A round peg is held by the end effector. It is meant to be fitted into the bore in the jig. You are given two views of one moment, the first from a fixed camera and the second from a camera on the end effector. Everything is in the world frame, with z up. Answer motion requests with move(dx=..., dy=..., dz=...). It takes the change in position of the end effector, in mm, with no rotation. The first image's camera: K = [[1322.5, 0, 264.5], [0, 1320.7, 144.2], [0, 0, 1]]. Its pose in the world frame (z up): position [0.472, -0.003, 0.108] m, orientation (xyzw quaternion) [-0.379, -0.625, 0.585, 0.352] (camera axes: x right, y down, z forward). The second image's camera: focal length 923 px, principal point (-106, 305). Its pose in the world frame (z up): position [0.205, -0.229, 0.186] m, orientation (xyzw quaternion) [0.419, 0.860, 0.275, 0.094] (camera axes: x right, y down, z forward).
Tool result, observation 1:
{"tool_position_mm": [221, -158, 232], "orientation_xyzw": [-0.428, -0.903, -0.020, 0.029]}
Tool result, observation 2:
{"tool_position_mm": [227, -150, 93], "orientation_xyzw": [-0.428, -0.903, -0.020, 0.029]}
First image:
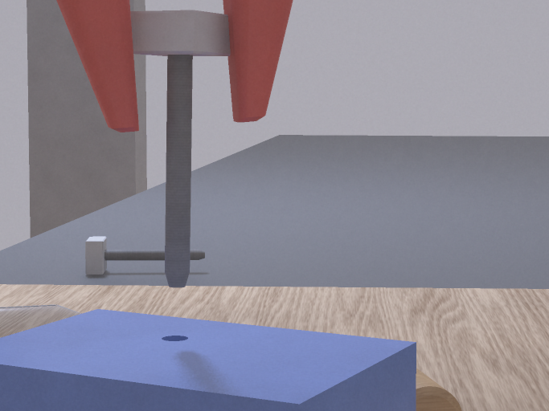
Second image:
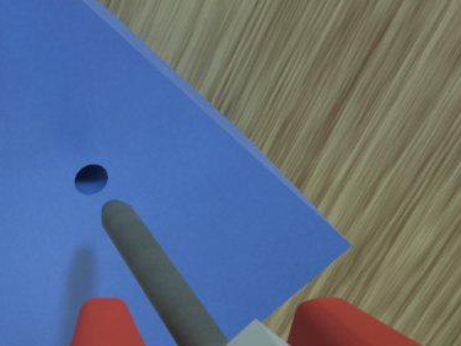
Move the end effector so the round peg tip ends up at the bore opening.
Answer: move(dx=1, dy=0, dz=-11)
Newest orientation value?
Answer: [-0.428, -0.903, -0.020, 0.029]
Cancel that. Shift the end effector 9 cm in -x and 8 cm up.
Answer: move(dx=-90, dy=0, dz=80)
